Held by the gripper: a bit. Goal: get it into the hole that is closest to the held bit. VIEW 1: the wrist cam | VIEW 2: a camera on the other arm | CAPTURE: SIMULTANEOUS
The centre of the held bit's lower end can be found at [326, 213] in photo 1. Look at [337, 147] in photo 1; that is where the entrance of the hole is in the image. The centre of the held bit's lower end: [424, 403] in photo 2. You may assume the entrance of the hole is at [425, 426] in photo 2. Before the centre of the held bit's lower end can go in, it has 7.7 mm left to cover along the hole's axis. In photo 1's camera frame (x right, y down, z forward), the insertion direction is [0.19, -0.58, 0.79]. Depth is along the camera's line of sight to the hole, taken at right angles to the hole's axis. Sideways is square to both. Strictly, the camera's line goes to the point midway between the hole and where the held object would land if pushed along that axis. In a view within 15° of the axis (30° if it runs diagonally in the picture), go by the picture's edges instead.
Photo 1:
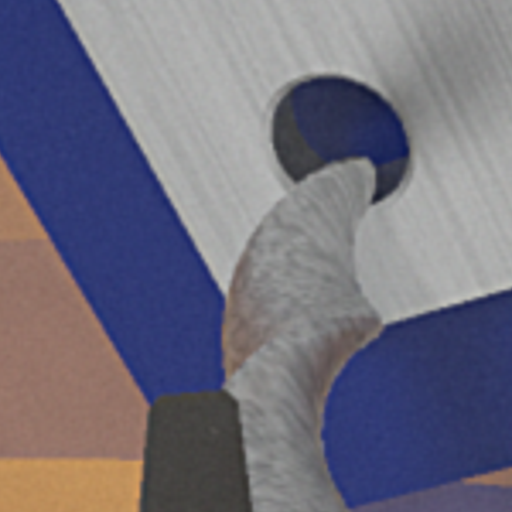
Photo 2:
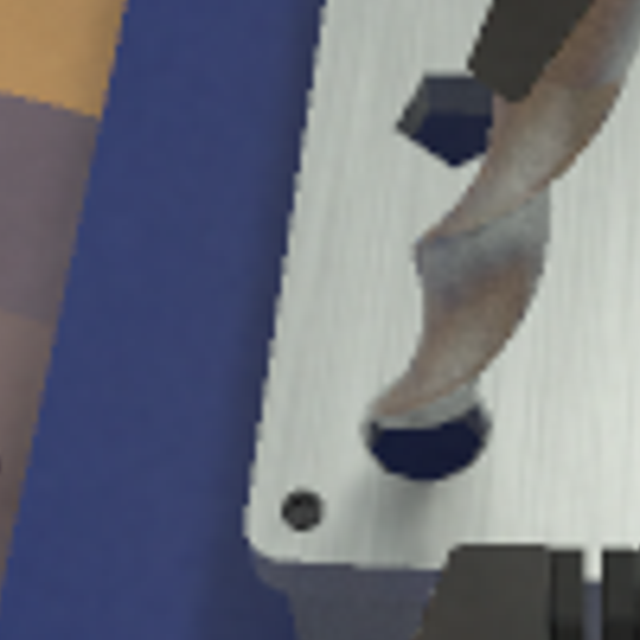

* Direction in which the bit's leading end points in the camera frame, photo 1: [-0.03, -0.51, 0.86]
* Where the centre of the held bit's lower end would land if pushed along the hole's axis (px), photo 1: [354, 170]

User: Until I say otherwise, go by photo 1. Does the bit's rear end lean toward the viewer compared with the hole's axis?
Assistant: Yes

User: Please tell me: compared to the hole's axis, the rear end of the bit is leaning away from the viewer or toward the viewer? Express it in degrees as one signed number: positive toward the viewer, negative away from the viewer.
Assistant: 12

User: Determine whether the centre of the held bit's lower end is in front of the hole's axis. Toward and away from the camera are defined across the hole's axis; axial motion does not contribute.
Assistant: No

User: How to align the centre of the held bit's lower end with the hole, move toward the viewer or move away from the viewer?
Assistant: Toward
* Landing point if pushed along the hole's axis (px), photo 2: [428, 446]
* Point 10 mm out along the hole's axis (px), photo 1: [299, 203]
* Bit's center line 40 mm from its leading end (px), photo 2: [521, 146]
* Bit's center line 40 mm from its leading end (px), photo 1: [275, 451]

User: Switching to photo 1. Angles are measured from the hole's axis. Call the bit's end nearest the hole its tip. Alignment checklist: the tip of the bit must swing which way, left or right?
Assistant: right

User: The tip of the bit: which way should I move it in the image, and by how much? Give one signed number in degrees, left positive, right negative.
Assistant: -8°
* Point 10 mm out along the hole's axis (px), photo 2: [421, 369]
